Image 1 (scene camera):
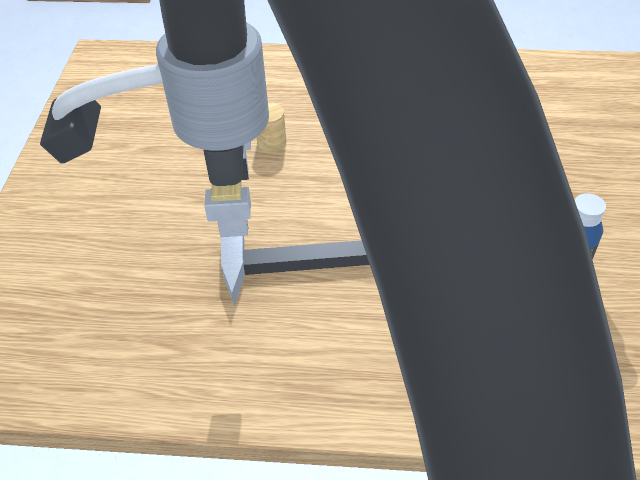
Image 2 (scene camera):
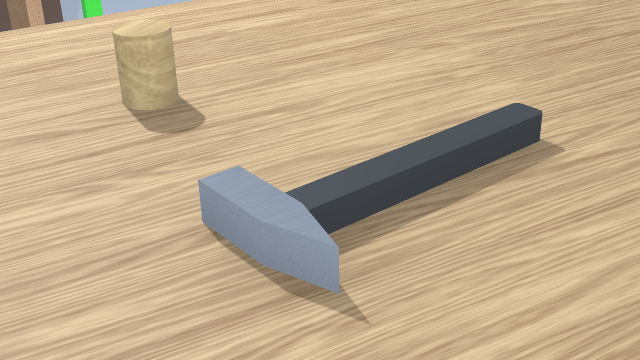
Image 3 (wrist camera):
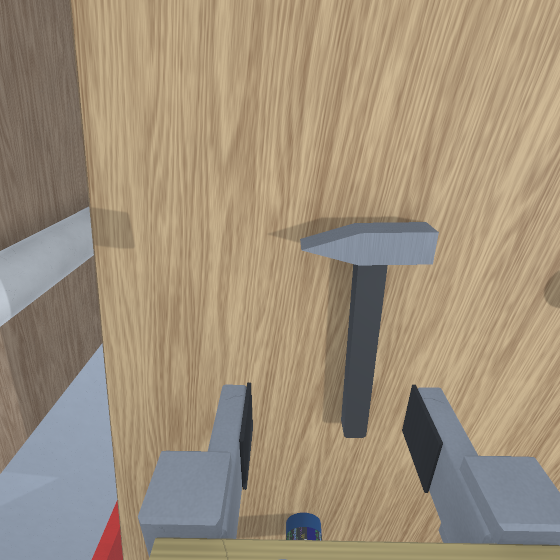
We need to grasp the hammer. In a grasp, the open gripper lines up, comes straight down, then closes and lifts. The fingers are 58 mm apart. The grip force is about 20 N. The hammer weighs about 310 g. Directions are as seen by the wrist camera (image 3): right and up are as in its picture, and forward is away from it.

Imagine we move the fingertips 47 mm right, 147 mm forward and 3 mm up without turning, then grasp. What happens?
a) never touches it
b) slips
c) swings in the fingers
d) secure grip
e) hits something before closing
d

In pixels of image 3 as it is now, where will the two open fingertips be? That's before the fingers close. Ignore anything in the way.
(326, 335) and (399, 336)

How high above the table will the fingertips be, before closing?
6 mm

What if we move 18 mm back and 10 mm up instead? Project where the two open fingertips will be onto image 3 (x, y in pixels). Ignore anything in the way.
(248, 393) and (425, 396)

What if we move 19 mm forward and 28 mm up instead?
(255, 326) and (390, 327)
